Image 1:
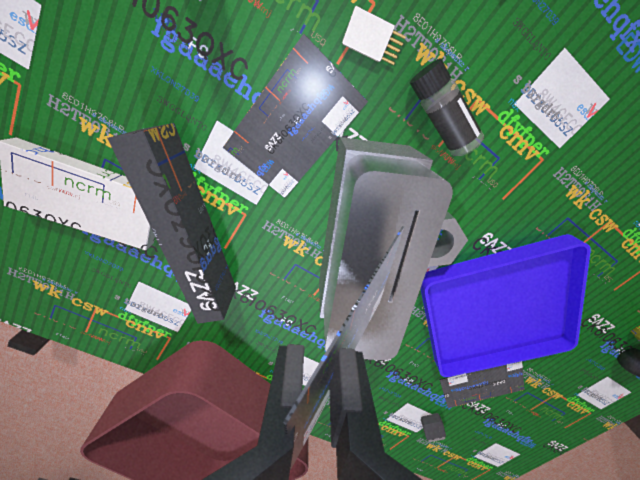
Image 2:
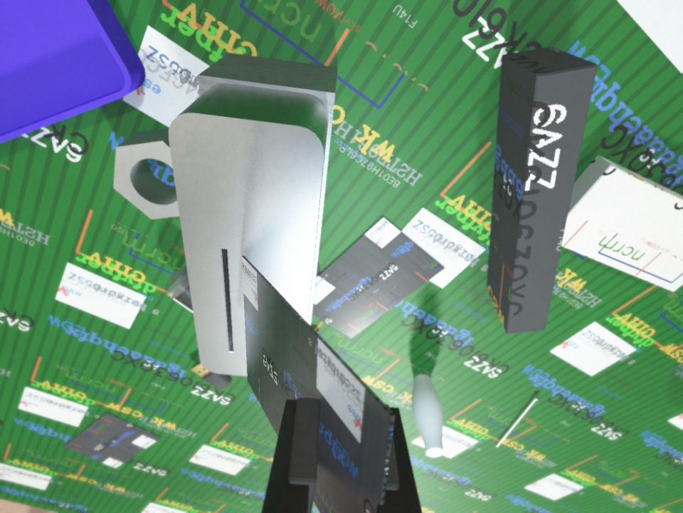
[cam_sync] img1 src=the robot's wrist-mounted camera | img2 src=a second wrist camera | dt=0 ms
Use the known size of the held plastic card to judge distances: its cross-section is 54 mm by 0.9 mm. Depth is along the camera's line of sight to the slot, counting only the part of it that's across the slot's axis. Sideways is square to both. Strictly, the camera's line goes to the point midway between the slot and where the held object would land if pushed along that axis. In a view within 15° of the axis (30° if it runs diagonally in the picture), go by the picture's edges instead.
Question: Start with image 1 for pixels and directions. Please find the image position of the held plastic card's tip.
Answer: [389, 268]
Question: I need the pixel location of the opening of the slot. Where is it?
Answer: [402, 260]
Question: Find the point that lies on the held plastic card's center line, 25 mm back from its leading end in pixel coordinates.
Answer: [369, 304]
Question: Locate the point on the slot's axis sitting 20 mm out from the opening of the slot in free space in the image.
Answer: [414, 283]
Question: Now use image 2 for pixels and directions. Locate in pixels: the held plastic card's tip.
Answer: [245, 322]
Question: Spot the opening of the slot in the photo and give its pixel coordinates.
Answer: [227, 306]
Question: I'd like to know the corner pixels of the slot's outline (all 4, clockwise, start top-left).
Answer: [221, 250], [226, 251], [233, 351], [228, 351]
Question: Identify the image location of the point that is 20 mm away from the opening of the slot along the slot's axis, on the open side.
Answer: [214, 345]
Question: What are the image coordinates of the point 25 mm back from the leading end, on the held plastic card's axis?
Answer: [270, 358]
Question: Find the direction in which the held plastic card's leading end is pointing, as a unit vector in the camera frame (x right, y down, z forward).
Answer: [-0.51, -0.34, 0.79]
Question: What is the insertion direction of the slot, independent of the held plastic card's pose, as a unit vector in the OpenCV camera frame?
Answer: [0.01, -0.59, 0.81]
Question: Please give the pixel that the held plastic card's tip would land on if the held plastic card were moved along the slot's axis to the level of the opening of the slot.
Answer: [250, 307]
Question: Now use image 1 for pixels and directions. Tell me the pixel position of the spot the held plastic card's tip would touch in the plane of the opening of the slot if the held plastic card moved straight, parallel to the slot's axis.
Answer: [386, 259]
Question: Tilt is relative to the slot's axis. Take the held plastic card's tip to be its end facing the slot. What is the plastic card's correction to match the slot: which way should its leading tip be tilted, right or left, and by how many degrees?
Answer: Left, 33.7 degrees
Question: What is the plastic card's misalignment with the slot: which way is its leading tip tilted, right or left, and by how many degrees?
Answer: Right, 33.7 degrees
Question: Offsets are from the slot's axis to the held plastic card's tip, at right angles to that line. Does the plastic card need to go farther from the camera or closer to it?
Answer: Farther from the camera, by 4.4 mm.
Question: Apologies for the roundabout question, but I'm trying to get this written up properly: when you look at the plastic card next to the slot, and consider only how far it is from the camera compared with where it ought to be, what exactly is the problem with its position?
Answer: It's too close to the camera
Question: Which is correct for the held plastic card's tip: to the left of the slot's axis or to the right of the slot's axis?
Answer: left
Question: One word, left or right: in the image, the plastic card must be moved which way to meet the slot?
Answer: right
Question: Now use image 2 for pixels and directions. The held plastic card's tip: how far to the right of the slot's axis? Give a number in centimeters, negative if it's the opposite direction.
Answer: +0.83
